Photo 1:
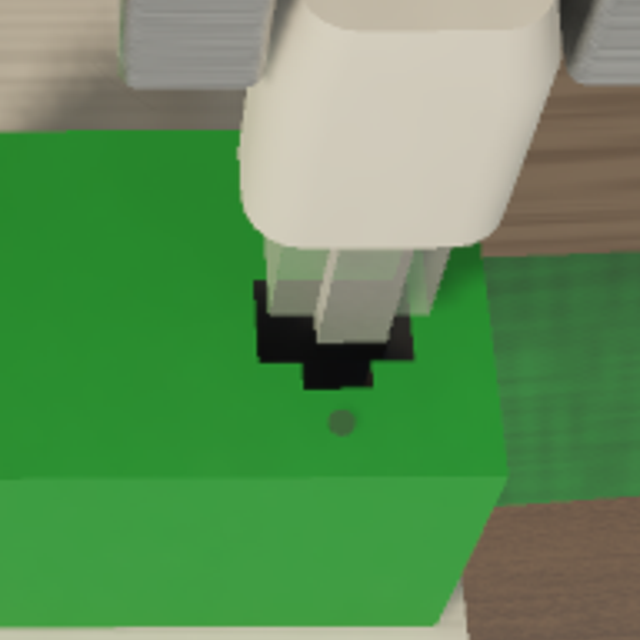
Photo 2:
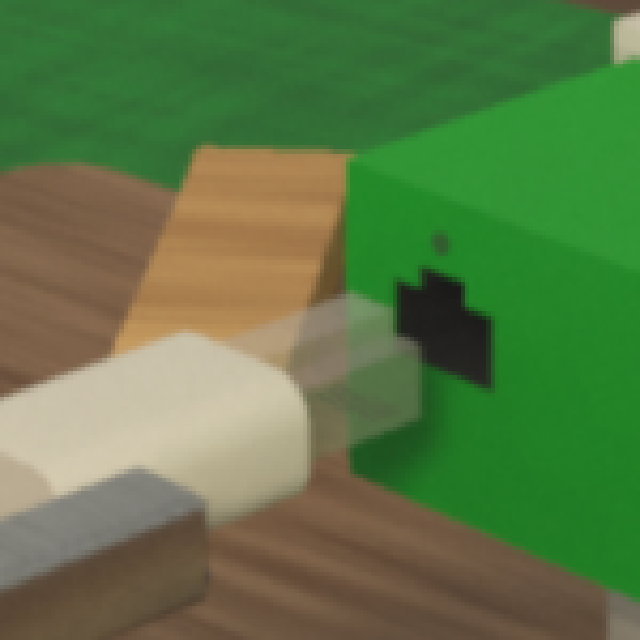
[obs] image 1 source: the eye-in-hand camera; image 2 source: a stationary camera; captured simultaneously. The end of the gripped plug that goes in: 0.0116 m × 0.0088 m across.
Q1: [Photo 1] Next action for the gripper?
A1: It's lined up and straight, so push it straight in.
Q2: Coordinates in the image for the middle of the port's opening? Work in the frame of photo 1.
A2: [333, 320]
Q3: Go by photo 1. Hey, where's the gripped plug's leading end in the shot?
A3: [345, 275]
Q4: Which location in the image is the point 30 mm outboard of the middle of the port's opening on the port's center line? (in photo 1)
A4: [382, 122]
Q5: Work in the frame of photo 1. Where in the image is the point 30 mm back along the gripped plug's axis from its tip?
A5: [399, 58]
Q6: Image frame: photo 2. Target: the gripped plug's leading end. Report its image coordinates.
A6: [374, 360]
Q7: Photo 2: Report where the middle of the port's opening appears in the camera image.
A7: [443, 334]
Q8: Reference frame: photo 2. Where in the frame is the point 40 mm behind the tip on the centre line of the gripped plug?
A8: [6, 503]
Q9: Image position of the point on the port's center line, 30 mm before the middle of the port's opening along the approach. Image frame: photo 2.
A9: [177, 438]
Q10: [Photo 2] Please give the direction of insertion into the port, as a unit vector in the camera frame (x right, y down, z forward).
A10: [0.72, -0.29, 0.63]
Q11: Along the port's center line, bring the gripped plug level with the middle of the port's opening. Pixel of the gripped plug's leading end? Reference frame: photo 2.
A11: [442, 333]
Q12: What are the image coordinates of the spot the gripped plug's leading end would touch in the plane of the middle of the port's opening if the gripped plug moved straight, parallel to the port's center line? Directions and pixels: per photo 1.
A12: [333, 321]
